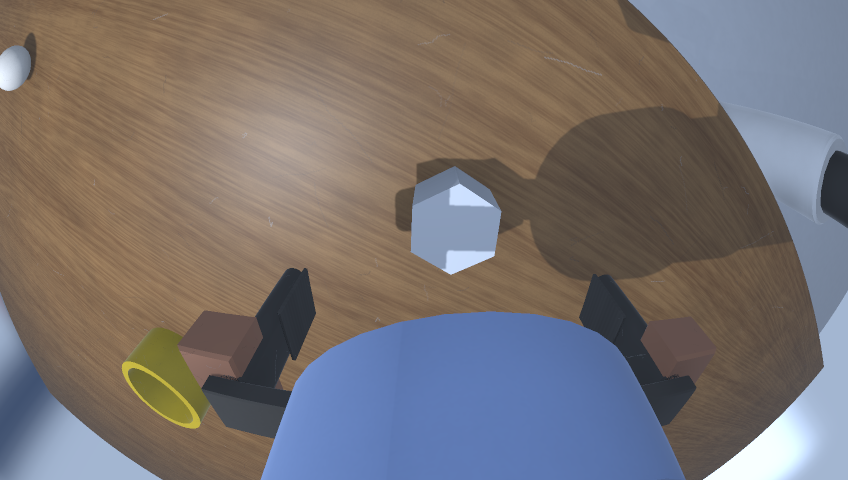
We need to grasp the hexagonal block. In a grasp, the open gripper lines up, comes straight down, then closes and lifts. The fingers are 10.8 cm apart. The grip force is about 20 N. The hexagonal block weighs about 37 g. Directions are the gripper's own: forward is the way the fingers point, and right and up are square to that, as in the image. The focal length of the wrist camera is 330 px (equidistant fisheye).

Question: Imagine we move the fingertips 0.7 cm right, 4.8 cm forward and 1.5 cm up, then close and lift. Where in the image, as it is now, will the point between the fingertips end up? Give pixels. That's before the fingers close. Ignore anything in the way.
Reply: (463, 211)

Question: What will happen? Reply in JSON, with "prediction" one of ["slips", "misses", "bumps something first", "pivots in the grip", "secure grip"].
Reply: {"prediction": "secure grip"}
